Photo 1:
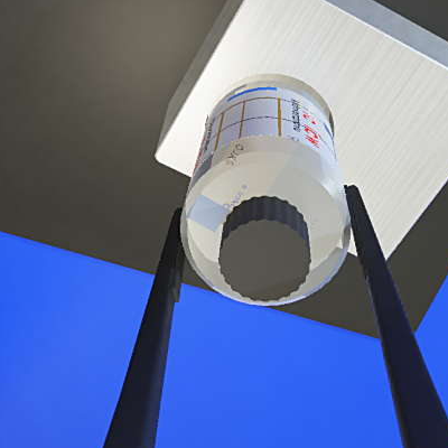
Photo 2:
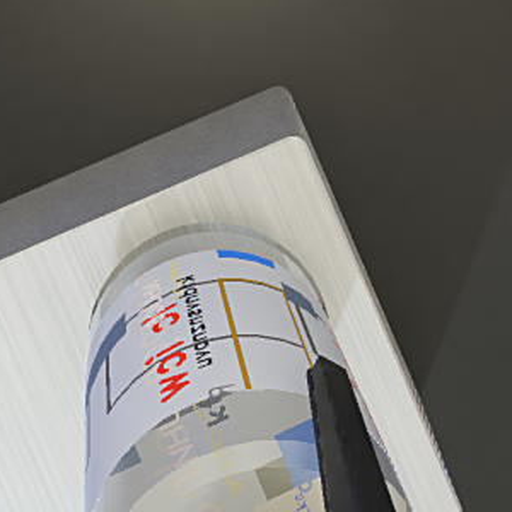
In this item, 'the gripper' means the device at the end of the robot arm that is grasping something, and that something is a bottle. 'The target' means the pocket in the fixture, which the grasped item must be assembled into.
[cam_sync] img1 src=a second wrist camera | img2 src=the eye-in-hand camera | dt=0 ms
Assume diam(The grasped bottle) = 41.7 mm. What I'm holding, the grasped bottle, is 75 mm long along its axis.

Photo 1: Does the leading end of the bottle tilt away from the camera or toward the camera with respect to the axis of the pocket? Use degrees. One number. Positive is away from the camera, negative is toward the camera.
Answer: 7
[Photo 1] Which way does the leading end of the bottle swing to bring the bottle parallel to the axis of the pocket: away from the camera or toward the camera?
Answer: toward
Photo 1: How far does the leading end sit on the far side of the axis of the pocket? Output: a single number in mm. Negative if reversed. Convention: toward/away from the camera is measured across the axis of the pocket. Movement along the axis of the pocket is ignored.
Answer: 1.1
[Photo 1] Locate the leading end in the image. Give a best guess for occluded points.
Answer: [267, 139]
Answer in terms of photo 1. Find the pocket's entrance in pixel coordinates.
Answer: [269, 133]
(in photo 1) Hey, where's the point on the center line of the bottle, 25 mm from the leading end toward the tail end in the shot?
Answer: [267, 170]
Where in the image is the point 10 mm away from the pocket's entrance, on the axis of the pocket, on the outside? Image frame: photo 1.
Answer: [270, 147]
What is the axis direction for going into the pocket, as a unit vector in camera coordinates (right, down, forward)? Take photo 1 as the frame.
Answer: [0.01, -0.38, 0.93]
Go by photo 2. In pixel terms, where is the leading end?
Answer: [206, 343]
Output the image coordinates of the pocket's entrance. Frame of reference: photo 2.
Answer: [209, 343]
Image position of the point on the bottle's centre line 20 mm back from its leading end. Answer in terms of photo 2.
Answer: [220, 410]
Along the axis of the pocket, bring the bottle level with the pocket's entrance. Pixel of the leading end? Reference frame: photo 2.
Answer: [206, 337]
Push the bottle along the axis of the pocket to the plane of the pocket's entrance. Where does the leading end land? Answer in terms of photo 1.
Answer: [267, 136]
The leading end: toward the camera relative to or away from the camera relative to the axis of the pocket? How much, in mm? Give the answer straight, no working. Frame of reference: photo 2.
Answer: 1.1 mm toward
